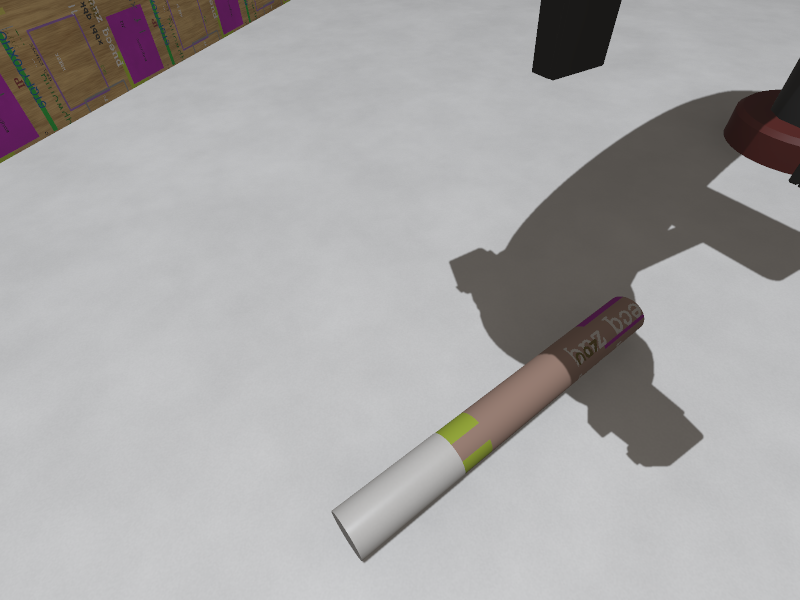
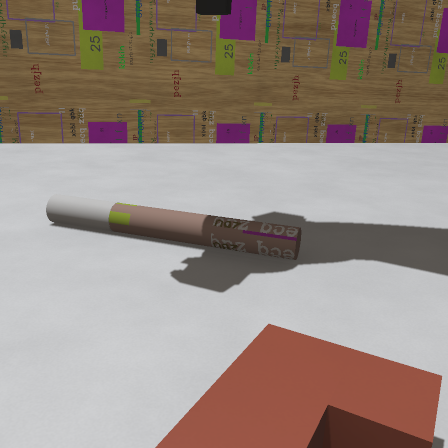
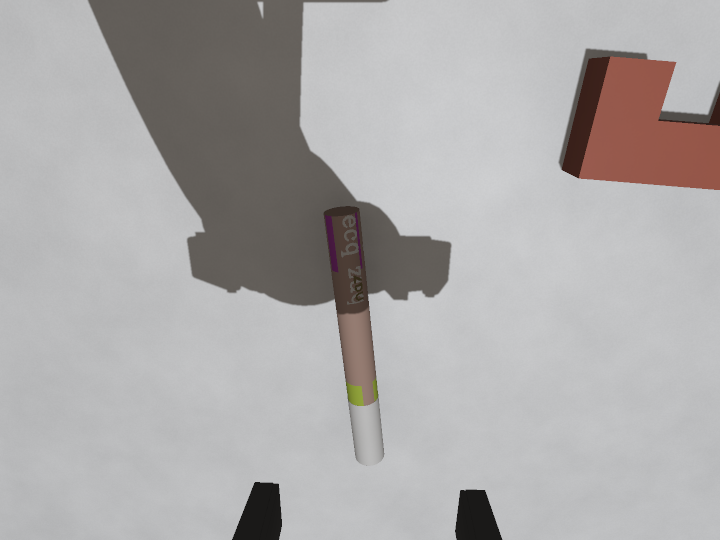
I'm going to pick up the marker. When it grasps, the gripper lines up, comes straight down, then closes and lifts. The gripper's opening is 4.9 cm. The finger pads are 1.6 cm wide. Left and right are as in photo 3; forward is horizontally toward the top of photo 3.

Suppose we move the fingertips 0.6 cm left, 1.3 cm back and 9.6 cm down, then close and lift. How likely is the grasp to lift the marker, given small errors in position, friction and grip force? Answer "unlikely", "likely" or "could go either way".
unlikely

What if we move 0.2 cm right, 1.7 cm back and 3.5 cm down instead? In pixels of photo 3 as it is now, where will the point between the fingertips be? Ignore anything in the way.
(374, 457)

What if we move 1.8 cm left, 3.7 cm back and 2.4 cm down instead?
(319, 522)

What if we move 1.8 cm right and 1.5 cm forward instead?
(435, 468)

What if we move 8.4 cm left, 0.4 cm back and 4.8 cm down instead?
(152, 400)

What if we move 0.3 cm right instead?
(380, 507)

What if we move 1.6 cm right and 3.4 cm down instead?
(416, 423)
